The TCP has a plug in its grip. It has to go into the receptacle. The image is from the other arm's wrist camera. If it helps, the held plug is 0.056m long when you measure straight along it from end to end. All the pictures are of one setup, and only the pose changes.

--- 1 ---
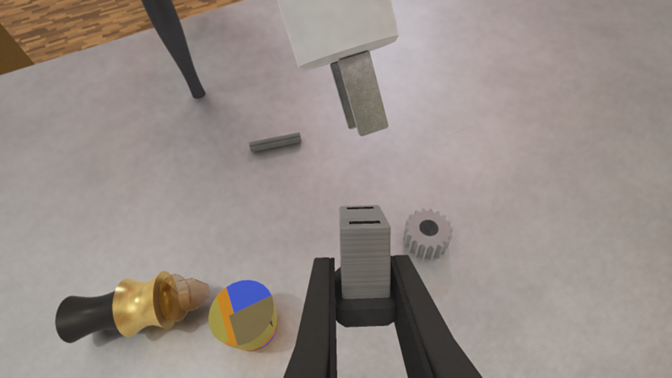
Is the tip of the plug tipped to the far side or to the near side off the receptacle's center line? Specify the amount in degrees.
8° to the far side
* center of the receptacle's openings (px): (362, 214)
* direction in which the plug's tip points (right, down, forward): [0.28, 0.91, 0.30]
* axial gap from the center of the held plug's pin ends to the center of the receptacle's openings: 20.5 mm

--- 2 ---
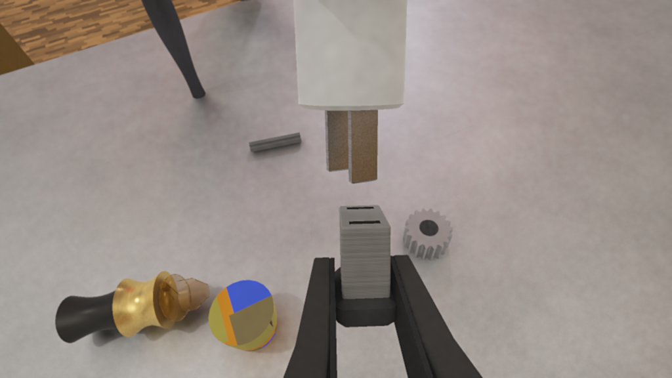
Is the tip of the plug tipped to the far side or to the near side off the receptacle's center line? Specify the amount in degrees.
5° to the far side
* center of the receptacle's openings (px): (362, 214)
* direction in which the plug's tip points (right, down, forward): [0.01, 0.96, 0.27]
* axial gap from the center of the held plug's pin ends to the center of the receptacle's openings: 9.6 mm

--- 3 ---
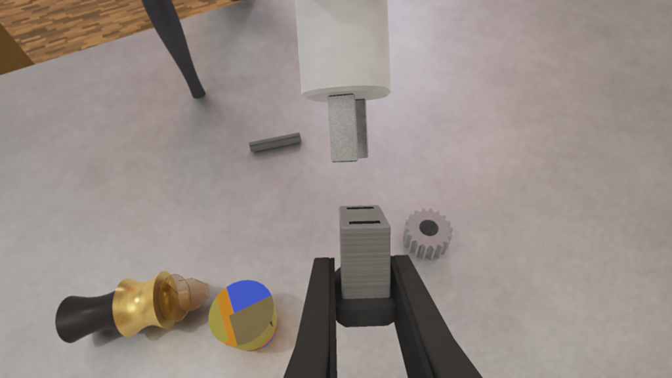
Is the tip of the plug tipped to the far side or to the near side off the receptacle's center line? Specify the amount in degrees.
3° to the near side
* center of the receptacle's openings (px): (362, 214)
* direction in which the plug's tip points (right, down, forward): [0.06, 0.99, 0.13]
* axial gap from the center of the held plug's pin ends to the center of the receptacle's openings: 12.3 mm
